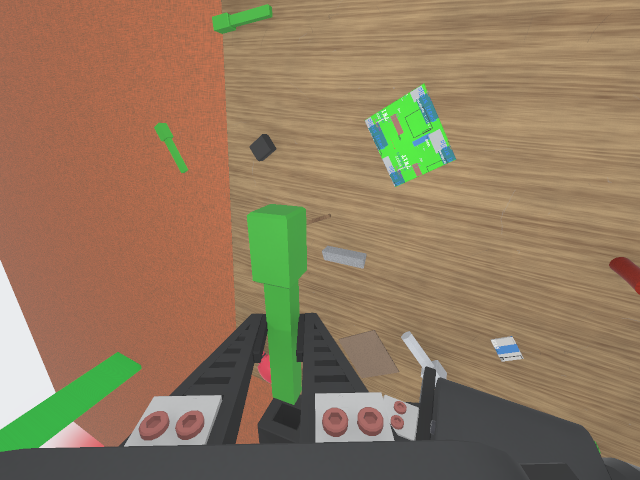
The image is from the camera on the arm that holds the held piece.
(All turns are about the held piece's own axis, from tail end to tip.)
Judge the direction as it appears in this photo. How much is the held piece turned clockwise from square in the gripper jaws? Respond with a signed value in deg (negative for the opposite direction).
+23
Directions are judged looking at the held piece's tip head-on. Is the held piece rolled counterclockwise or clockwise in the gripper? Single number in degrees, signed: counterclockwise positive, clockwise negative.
+23
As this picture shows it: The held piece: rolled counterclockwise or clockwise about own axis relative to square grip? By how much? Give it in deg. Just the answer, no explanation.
Clockwise, 23°
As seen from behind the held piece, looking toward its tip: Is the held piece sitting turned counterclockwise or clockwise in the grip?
Clockwise
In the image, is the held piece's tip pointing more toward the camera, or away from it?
Away
